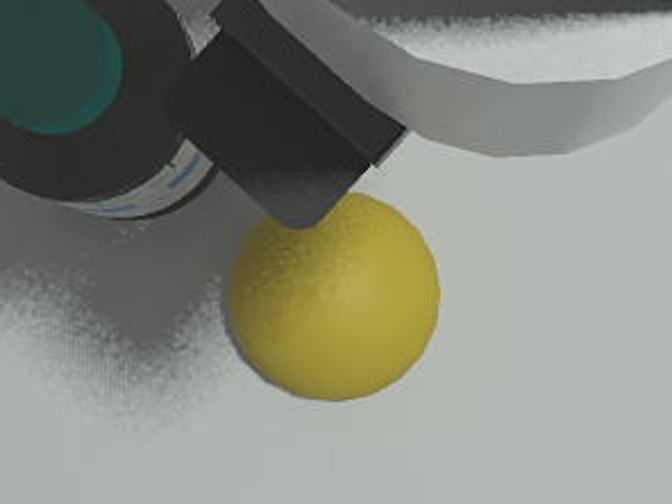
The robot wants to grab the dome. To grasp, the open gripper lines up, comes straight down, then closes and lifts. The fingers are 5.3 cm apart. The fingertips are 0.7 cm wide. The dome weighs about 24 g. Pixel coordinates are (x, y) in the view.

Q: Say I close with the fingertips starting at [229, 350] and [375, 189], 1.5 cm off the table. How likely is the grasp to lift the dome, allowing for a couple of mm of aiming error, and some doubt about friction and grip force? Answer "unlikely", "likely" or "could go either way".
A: could go either way
